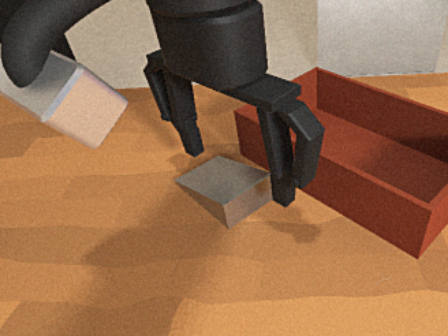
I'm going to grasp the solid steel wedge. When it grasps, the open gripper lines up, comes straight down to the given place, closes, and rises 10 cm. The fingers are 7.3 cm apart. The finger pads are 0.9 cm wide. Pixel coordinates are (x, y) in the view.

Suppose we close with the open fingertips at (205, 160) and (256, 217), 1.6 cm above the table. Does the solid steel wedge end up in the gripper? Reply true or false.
false
